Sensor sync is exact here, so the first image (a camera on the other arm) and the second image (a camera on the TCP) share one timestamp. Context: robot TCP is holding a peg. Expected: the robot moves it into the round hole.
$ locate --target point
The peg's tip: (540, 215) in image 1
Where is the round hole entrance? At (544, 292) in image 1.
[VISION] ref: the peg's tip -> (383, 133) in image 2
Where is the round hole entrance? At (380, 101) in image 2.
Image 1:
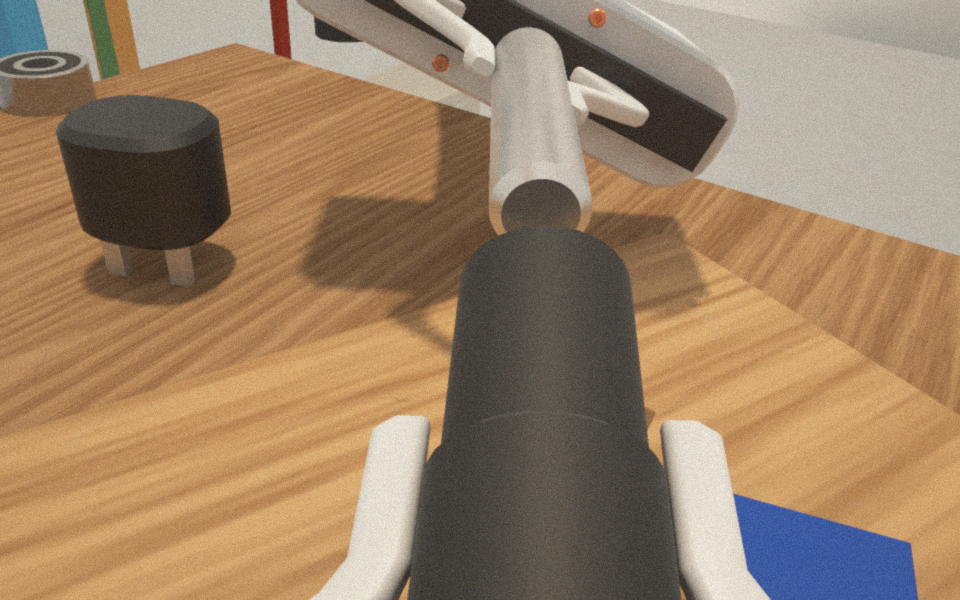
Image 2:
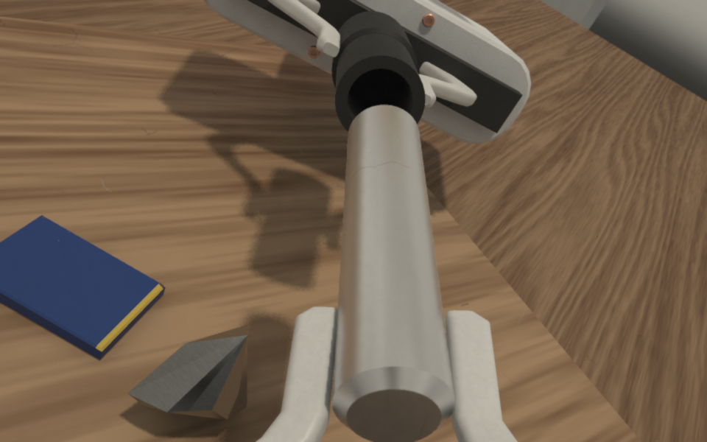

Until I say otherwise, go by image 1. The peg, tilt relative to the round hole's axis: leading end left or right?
right

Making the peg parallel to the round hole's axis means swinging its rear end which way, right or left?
right

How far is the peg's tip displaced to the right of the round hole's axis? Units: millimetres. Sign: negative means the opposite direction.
-0.7

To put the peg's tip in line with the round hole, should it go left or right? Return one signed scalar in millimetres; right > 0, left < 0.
0.7

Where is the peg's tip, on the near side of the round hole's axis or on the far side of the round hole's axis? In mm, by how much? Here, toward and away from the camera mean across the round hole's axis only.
far side, 1.7 mm

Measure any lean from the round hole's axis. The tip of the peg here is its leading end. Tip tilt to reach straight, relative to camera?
10° away from the camera.

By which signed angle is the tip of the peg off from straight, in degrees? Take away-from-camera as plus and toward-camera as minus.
-10°
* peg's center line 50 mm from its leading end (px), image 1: (530, 101)
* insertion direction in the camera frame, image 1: [-0.06, 0.70, -0.71]
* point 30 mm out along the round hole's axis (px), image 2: (387, 141)
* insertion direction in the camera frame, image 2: [-0.01, -0.47, 0.88]
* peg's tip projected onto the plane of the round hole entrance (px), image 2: (379, 108)
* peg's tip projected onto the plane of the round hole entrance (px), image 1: (539, 300)

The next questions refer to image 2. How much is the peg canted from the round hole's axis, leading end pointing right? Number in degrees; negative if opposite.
4

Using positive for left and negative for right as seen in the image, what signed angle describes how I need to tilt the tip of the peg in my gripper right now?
4°

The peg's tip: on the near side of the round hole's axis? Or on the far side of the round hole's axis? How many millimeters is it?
far side, 1.7 mm

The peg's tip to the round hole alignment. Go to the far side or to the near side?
near side
